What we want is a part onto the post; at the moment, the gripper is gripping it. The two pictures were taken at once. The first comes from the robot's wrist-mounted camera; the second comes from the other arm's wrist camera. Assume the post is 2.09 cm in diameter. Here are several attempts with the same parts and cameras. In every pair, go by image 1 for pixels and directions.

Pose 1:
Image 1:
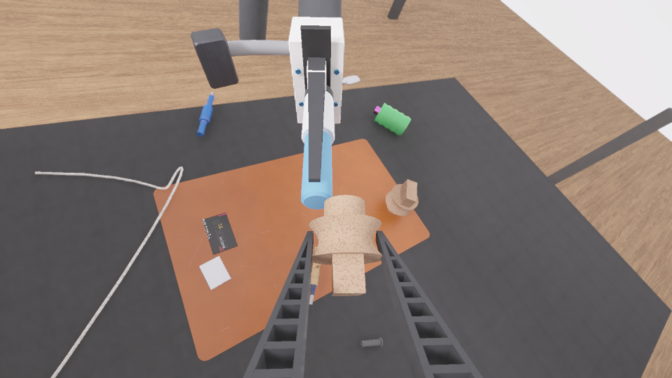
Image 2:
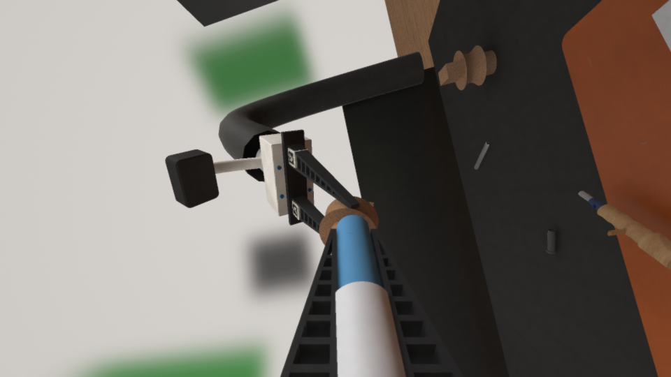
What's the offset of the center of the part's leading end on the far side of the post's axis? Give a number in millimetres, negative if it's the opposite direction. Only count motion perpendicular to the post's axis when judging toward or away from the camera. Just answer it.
-4.6

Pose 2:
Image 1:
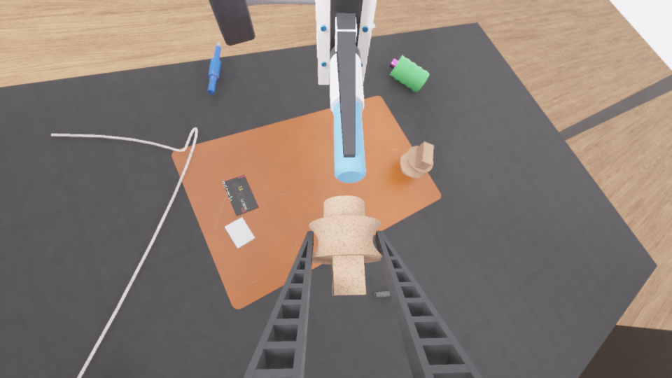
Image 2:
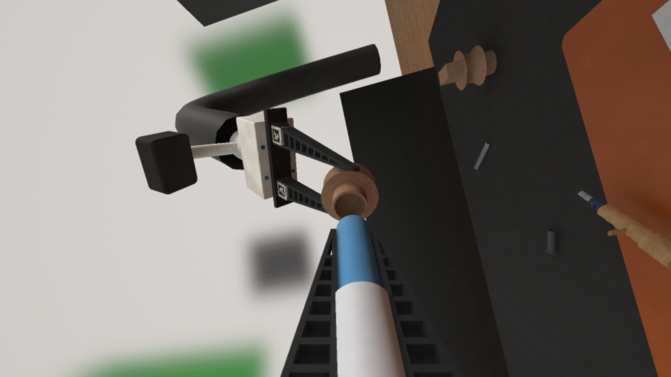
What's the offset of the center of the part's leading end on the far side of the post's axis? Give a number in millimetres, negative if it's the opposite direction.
-1.3

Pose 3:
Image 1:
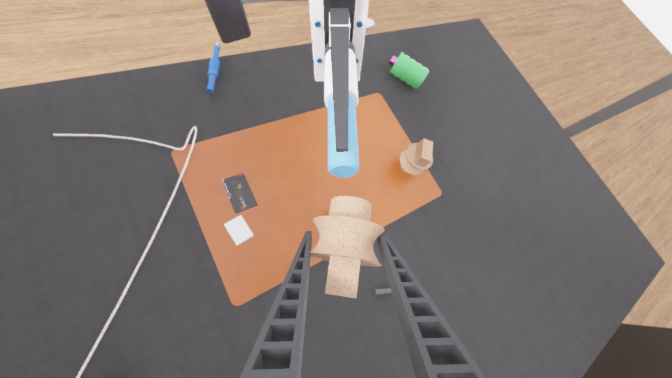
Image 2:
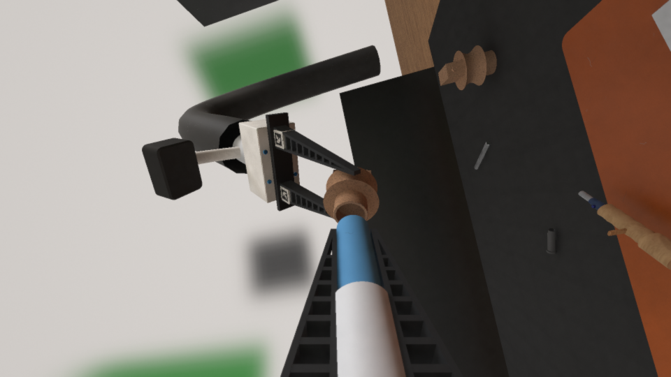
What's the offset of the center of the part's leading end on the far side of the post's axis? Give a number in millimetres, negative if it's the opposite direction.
0.3

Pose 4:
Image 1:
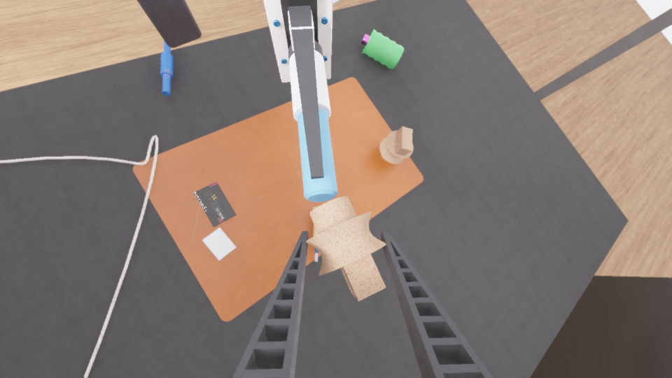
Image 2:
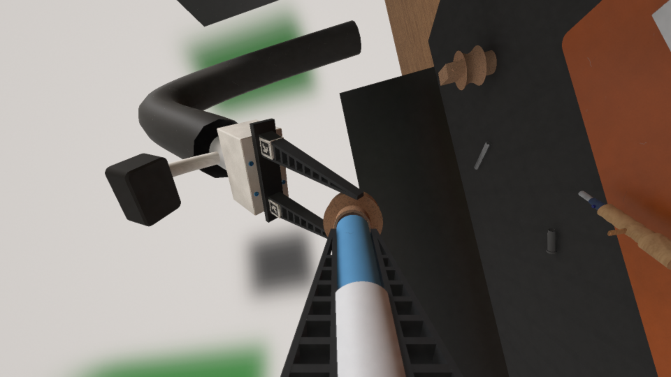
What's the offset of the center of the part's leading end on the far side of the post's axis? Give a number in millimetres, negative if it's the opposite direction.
0.5

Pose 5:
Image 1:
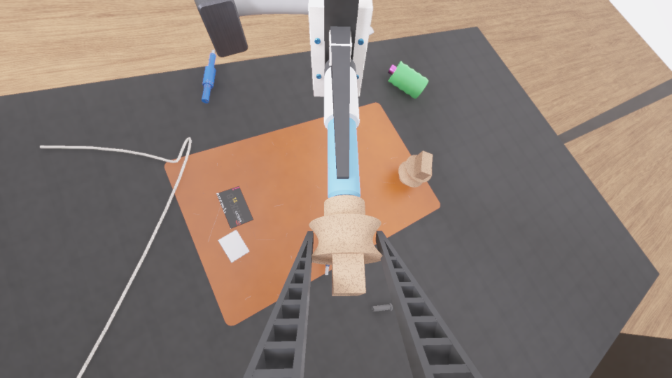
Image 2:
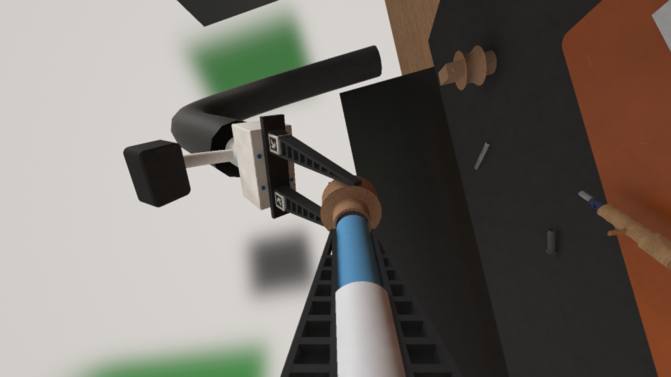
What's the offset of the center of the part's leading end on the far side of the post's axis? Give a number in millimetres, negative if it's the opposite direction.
0.0
